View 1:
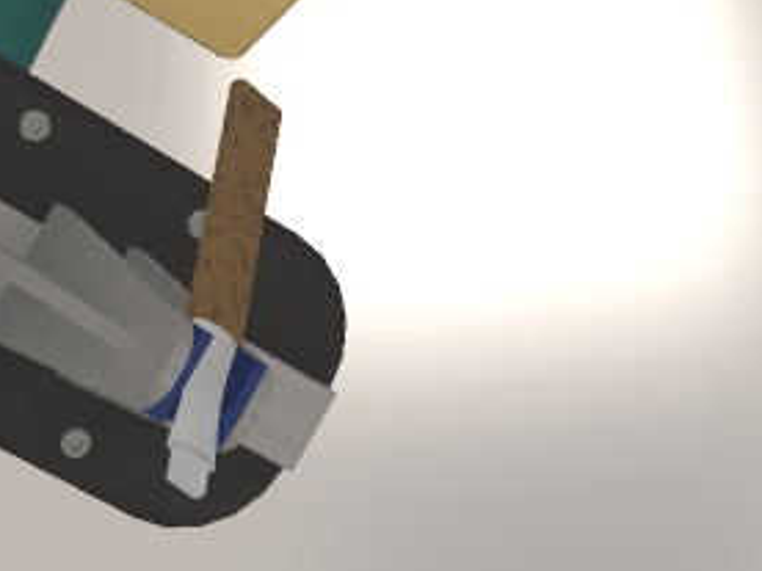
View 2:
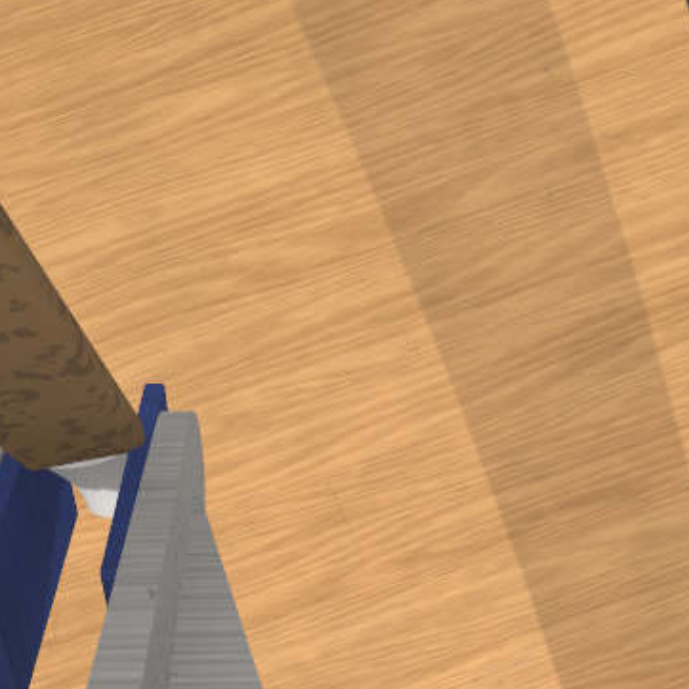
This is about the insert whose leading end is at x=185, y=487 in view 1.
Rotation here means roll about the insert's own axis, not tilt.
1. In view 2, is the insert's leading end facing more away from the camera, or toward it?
away

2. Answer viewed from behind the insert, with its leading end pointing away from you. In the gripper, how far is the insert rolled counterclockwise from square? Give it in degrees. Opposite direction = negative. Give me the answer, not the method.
10

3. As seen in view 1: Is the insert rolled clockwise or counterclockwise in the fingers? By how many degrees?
10° clockwise

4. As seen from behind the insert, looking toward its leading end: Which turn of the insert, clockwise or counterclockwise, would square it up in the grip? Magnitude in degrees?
10° clockwise

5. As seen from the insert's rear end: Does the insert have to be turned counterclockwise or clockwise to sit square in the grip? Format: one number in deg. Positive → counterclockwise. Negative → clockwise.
-10
